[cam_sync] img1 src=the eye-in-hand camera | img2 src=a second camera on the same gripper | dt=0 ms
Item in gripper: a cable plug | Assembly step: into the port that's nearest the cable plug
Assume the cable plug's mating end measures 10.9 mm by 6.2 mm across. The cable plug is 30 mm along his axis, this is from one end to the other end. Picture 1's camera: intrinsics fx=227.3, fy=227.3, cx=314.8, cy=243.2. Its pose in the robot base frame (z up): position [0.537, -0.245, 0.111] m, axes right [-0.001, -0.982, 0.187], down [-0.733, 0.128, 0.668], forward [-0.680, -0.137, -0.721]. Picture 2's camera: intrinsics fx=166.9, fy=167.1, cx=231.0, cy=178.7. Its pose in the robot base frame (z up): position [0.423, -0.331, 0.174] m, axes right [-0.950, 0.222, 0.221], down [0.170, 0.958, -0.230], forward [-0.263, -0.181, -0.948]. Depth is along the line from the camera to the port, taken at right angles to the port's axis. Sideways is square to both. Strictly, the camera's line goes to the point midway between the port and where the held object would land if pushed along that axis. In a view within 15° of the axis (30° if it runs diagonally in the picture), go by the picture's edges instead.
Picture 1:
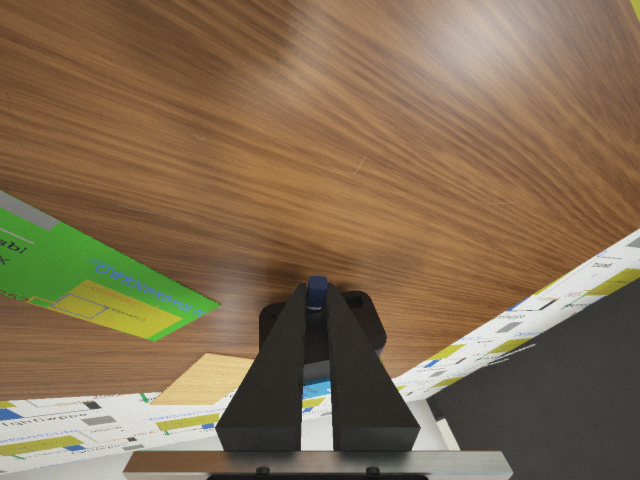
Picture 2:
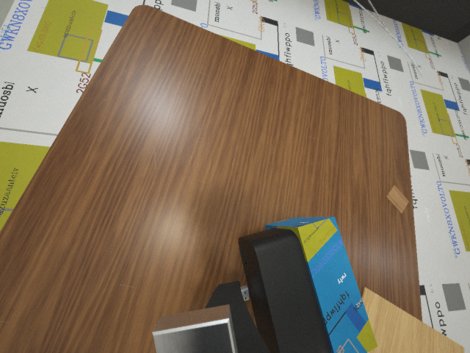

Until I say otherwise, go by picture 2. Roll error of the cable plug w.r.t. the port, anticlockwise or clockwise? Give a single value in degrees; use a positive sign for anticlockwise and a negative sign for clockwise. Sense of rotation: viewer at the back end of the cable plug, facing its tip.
-11
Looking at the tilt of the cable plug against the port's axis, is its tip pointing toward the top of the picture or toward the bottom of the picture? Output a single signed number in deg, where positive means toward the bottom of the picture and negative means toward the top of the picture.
3
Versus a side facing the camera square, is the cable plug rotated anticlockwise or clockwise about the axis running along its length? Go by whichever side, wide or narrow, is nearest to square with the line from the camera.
Clockwise
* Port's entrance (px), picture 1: (314, 309)
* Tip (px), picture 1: (314, 305)
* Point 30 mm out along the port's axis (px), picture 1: (314, 284)
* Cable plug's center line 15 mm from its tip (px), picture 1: (316, 294)
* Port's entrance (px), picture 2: (251, 291)
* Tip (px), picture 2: (247, 292)
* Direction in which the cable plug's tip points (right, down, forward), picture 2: [0.95, -0.08, 0.30]
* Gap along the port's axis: 3.5 mm
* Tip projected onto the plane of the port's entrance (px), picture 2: (251, 290)
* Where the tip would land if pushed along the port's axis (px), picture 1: (314, 308)
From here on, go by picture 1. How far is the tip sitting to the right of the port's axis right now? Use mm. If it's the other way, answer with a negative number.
-0.1
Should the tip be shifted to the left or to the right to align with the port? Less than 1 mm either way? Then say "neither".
neither
